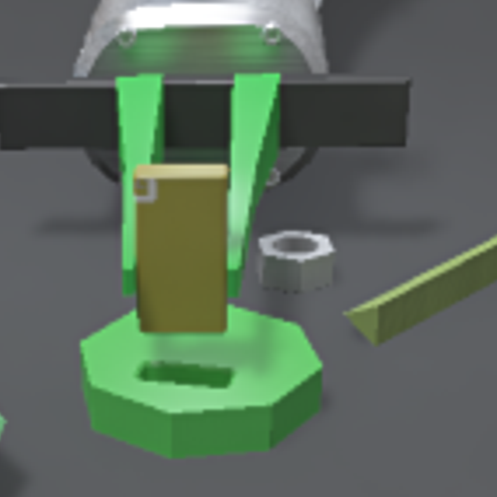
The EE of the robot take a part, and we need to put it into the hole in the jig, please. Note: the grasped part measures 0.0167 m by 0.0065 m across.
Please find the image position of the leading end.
[182, 326]
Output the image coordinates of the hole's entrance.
[184, 374]
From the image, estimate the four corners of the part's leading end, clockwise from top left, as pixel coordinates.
[141, 319], [225, 320], [224, 334], [139, 333]
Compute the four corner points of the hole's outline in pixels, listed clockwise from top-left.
[144, 360], [234, 369], [226, 387], [135, 378]
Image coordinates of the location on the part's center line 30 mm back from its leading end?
[181, 177]
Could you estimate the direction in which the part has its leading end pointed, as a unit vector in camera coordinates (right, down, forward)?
[0.05, 0.88, 0.47]
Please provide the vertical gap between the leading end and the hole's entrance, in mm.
9 mm
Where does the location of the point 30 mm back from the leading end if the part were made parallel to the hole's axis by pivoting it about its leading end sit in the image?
[182, 176]
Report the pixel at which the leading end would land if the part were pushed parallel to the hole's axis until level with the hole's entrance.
[182, 371]
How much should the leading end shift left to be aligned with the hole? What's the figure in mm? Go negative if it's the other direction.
0
